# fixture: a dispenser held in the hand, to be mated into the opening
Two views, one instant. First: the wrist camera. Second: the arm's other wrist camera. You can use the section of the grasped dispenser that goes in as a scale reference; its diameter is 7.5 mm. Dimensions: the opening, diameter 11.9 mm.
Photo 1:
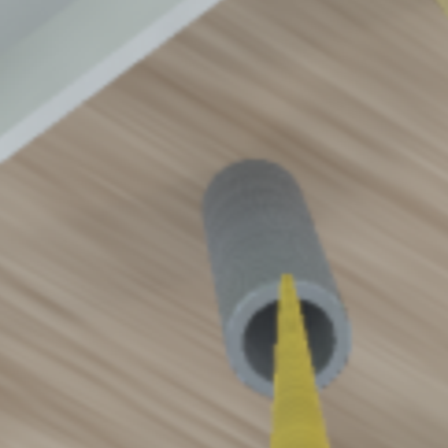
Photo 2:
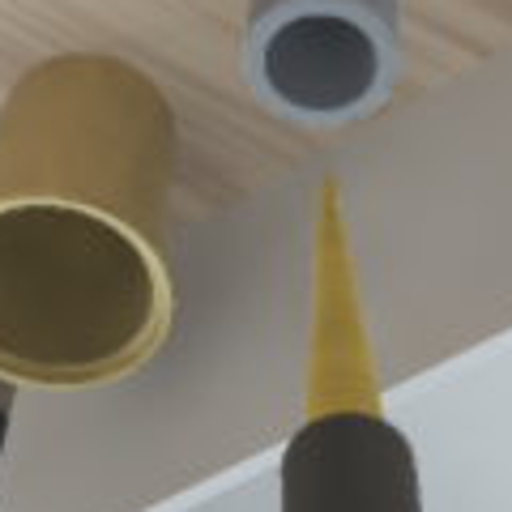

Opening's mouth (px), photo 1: (289, 341)
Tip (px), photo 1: (286, 278)
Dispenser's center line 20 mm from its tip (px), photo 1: (293, 362)
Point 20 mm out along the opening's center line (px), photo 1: (306, 405)
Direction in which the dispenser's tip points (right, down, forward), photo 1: [0.00, -0.46, 0.89]
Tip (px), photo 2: (326, 182)
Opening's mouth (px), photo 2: (320, 63)
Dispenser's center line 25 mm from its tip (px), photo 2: (335, 304)
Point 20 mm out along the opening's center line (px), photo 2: (313, 173)
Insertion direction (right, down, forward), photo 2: [0.06, -0.58, 0.82]
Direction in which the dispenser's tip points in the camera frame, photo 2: [0.00, -0.46, 0.89]
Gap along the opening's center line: 6.3 mm
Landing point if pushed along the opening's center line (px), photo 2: (328, 148)
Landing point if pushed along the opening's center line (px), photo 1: (281, 261)
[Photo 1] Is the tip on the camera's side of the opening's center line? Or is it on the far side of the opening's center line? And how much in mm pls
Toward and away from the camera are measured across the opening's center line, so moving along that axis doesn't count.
10.6 mm to the camera's side
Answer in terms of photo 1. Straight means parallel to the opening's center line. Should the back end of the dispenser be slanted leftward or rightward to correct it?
It should be slanted rightward.
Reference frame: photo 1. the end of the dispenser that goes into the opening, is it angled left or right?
right
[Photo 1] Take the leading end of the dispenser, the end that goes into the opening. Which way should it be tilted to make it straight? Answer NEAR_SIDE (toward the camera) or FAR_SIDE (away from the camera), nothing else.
FAR_SIDE
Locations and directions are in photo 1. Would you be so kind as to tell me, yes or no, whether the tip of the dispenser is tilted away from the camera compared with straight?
No
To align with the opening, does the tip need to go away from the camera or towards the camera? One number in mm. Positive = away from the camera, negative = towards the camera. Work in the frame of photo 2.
-10.6
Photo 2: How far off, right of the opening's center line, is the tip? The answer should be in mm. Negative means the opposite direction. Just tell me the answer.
1.3
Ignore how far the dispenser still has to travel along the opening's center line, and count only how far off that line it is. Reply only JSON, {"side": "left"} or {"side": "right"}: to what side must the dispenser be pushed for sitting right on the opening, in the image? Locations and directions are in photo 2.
{"side": "left"}
